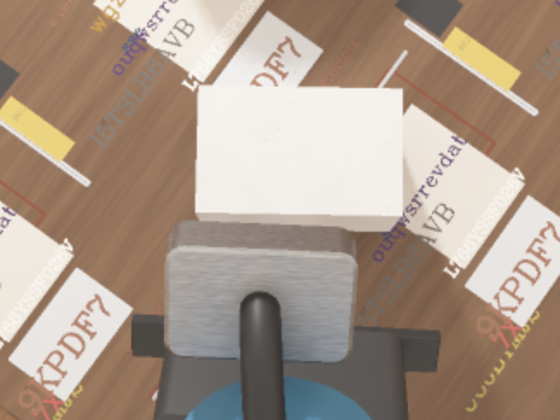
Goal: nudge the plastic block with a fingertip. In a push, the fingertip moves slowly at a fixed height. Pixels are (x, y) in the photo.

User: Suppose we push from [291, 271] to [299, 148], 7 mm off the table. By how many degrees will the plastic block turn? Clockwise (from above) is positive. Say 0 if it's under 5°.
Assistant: 0
